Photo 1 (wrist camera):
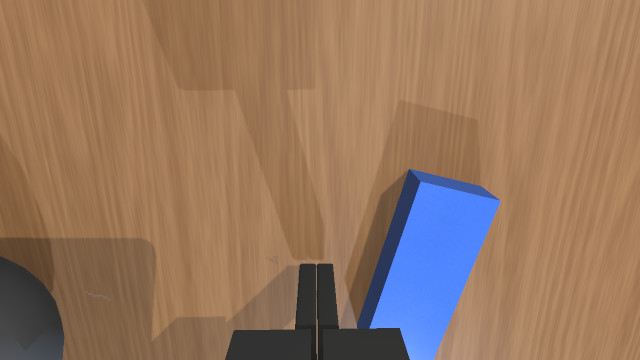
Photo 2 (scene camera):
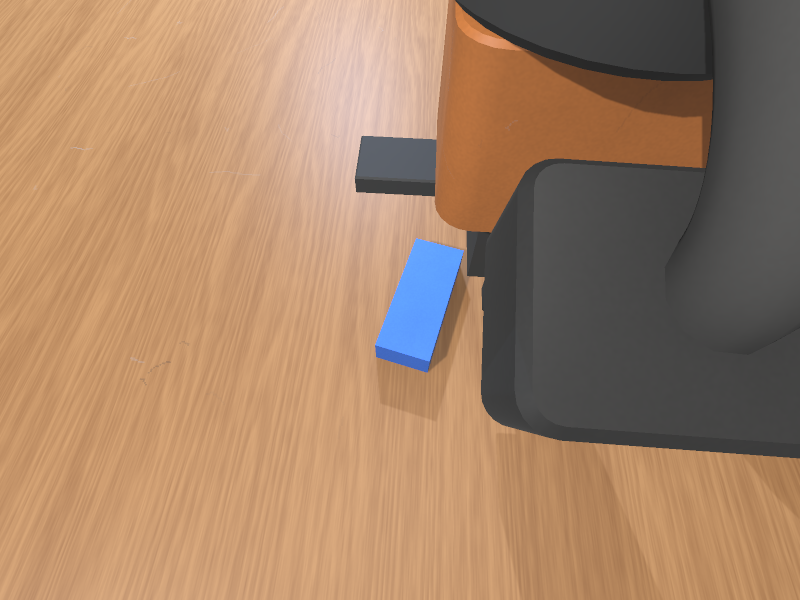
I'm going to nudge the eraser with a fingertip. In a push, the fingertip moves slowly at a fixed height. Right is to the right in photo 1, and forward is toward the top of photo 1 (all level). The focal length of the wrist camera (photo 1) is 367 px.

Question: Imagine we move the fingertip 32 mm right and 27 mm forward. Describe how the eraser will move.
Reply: It slides, and turns clockwise by about 20° (seen from above).
